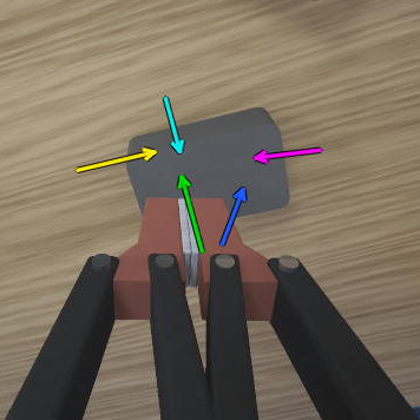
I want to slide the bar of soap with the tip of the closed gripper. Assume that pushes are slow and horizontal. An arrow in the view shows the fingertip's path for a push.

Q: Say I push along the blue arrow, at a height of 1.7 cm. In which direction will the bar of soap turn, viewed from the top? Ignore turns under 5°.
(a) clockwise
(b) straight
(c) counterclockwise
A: c
